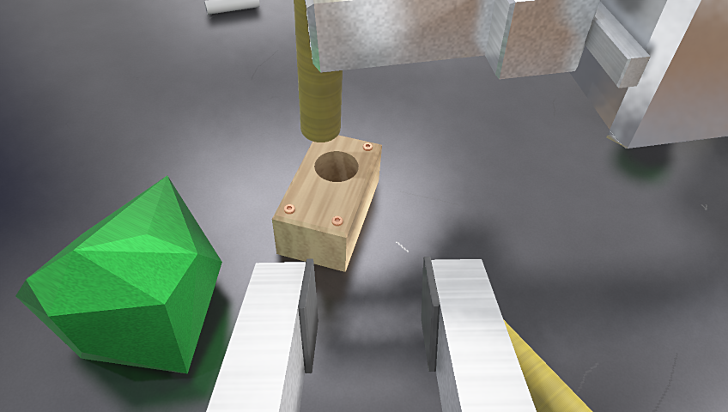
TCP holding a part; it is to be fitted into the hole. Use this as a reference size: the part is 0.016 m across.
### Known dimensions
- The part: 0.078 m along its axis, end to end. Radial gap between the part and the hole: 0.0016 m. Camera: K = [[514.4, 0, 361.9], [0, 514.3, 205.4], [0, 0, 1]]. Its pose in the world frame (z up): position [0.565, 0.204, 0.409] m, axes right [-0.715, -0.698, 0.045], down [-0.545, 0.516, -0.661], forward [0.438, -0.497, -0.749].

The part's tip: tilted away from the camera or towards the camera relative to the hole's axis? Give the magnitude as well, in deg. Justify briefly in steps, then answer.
Tip at (320, 127)
20 mm back along its center line: (320, 89)
If it were straight, that would be at (319, 86)
The difference has a component of 3.3 px towards the camera
At about 1.62 px/mm, that's 3.3 / 1.62 = 2.0 mm
Its top leans asin(2.0 / 20) = 6° that way, so its tip points away from the camera
Answer: 6° away
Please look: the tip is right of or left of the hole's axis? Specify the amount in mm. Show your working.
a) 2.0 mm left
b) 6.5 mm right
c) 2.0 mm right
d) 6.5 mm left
Tip at (320, 127), hole at (336, 166)
Gap along the axis ≈ 22.3 mm
Pushed straight in, it lands at (321, 167)
Its miss has a component of 15.1 px left
Scale that way ≈ 2.31 px/mm
Offset = 15.1 / 2.31 = 6.5 mm
Answer: d
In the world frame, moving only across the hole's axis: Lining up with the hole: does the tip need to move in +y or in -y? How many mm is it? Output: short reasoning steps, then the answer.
Move right ≈ 6.5 mm, along [-0.68, -0.73, 0.00]
Move away from the camera ≈ 0.9 mm, along [0.73, -0.68, 0.00]
y: 6.5 × -0.73 + 0.9 × -0.68 = -5.4 mm
Answer: 5.4 mm -y
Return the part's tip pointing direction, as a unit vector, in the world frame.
[0.08, -0.06, -0.99]
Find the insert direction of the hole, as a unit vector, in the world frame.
[0.00, 0.00, -1.00]
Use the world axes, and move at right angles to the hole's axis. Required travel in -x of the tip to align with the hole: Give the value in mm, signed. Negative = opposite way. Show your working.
Move right ≈ 6.5 mm, along [-0.68, -0.73, 0.00]
Move away from the camera ≈ 0.9 mm, along [0.73, -0.68, 0.00]
x: 6.5 × -0.68 + 0.9 × 0.73 = -3.8 mm
Answer: 3.8
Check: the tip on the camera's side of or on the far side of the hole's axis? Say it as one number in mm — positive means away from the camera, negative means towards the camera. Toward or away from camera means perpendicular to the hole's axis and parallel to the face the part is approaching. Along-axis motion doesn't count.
-0.9
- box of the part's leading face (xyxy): [300, 113, 340, 142]
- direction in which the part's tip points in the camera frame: [-0.06, 0.58, 0.81]
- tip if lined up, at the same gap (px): (336, 126)
